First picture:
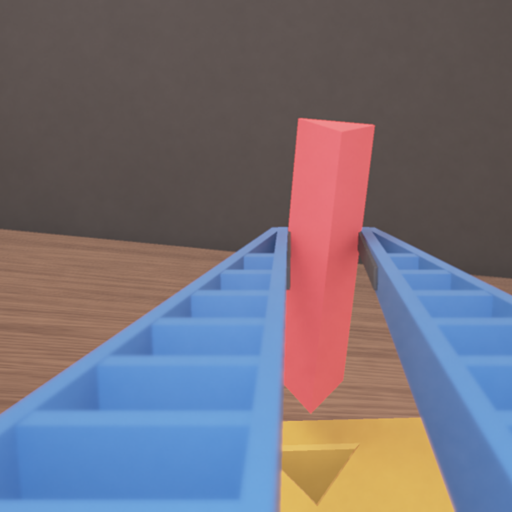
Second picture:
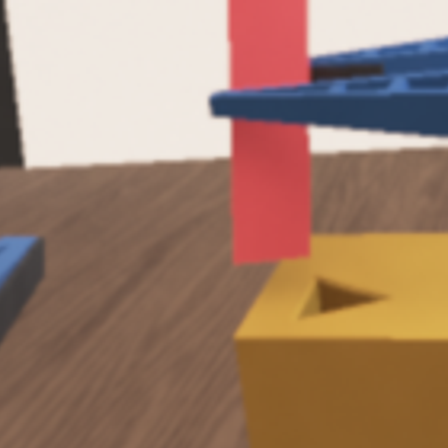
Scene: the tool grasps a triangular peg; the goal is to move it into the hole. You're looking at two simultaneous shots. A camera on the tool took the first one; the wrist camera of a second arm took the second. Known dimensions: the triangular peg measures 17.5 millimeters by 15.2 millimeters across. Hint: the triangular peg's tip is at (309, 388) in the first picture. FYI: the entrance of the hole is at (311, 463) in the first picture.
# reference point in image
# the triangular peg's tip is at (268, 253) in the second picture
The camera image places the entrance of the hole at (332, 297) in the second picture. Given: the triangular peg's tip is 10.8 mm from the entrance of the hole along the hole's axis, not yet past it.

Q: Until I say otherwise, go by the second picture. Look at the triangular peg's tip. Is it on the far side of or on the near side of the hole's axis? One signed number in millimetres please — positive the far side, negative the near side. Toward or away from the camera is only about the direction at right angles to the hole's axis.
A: 4.5
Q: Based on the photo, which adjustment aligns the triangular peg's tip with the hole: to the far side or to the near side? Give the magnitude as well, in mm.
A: near side, 4.5 mm
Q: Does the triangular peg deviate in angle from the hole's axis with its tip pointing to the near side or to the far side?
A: near side
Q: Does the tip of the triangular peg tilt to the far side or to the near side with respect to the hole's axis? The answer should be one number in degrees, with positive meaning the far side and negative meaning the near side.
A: -3
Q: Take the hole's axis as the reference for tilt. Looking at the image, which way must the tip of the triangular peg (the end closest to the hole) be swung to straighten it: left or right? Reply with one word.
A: right
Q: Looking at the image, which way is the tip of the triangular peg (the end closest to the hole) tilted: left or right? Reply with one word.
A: left
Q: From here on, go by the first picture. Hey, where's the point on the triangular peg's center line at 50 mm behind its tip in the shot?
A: (330, 195)
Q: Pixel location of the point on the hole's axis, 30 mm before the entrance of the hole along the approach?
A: (312, 339)
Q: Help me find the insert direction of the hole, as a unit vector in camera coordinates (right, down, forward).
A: [0.00, 0.99, 0.17]
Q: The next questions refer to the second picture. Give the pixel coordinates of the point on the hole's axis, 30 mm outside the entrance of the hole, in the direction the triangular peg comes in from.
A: (318, 172)
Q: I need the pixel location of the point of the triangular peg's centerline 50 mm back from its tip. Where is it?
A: (263, 34)
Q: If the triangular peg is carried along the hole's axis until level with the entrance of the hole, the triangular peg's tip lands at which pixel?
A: (273, 296)
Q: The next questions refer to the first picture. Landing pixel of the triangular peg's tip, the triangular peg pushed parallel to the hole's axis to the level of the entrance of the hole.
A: (309, 428)
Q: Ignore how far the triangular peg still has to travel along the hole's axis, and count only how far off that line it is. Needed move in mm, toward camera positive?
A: 14.0 mm
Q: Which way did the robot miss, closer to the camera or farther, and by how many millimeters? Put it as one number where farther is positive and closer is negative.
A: +14.0 mm
